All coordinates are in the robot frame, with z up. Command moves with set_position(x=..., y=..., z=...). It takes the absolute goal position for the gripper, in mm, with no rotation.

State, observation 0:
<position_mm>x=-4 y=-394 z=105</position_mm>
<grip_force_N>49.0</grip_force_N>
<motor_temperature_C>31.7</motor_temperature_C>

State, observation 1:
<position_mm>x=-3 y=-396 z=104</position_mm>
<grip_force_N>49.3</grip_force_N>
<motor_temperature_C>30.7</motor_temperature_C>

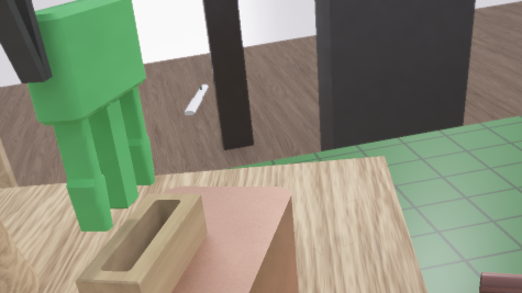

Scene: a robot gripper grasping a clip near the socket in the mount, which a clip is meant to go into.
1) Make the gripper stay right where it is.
set_position(x=-3, y=-396, z=104)

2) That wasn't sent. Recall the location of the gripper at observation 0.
x=-4 y=-394 z=105
